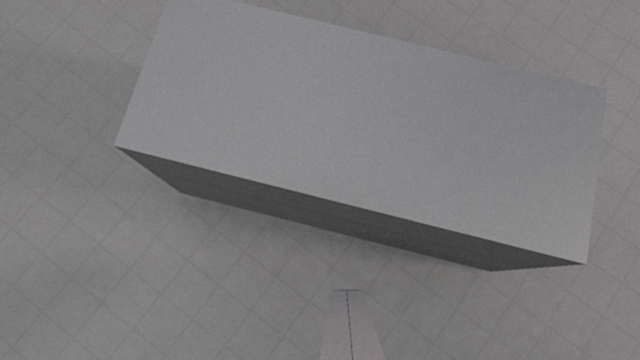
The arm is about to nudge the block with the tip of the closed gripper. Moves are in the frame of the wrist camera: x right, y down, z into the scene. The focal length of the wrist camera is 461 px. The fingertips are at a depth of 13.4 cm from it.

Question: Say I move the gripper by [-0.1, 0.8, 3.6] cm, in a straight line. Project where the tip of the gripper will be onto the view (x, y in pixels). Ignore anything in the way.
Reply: [338, 297]

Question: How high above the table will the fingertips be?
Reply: 1.2 cm

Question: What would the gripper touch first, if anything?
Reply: Nothing
